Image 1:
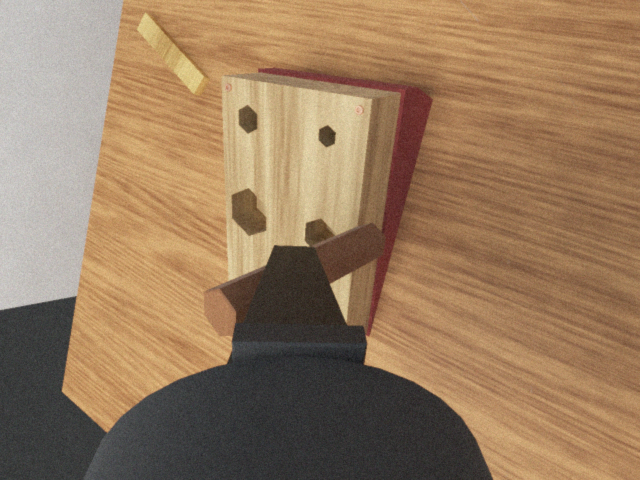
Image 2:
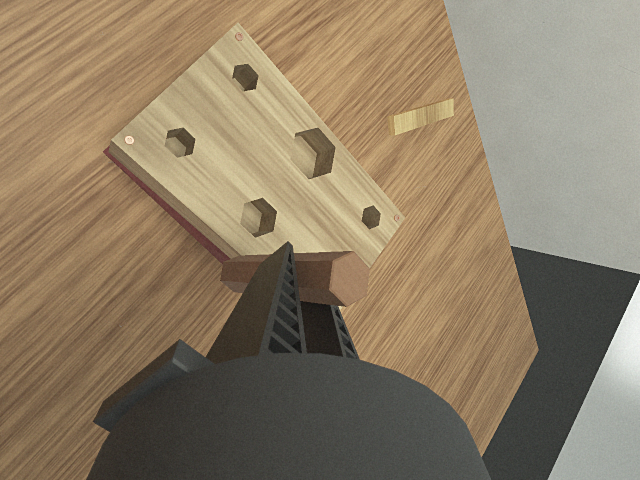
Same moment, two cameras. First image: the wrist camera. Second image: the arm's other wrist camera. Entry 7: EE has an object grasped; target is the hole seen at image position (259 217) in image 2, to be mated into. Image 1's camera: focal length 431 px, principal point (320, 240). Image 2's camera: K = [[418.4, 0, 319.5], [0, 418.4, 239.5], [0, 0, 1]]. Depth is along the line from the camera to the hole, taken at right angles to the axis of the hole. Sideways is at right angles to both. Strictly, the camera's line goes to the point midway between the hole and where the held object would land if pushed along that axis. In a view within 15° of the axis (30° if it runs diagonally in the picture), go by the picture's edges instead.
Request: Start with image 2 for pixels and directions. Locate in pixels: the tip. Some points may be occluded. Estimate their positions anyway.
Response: (236, 273)
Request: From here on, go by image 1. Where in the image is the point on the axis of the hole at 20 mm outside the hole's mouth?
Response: (298, 250)
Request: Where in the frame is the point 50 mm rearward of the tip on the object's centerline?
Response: (305, 271)
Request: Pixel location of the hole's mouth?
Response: (319, 237)
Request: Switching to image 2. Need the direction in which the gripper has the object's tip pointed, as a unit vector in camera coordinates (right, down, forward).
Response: [-0.58, 0.05, 0.81]
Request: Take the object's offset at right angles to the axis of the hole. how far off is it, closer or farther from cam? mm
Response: closer, 11.4 mm
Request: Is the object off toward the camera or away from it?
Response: toward
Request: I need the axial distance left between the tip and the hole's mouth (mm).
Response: 2.7 mm
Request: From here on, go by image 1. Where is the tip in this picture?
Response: (370, 240)
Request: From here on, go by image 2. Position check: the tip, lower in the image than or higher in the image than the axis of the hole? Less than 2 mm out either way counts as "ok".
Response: Lower
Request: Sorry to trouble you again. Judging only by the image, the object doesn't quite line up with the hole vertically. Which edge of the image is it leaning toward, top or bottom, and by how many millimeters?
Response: Bottom, 31.1 mm
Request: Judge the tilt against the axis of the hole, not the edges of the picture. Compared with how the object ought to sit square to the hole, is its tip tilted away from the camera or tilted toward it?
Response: Toward it
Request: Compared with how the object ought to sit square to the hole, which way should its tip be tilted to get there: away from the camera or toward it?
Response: Away from the camera
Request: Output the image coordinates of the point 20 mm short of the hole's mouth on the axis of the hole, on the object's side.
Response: (272, 216)
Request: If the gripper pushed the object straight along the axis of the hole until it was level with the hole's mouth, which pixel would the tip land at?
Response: (234, 273)
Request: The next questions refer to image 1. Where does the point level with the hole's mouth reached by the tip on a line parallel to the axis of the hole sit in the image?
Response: (373, 238)
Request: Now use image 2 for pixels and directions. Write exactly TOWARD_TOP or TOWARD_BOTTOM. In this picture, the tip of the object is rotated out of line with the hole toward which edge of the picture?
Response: TOWARD_BOTTOM
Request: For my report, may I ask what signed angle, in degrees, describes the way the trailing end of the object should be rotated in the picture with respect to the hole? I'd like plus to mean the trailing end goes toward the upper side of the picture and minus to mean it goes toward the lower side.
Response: -4°
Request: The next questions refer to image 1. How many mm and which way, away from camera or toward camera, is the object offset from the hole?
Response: 28.7 mm toward the camera.
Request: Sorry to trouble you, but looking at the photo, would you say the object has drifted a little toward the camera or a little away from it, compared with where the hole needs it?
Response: toward
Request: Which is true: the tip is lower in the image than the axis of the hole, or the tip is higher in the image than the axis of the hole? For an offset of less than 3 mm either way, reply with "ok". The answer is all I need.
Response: Lower
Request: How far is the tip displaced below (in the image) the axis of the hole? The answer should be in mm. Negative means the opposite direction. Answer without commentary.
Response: 16.7
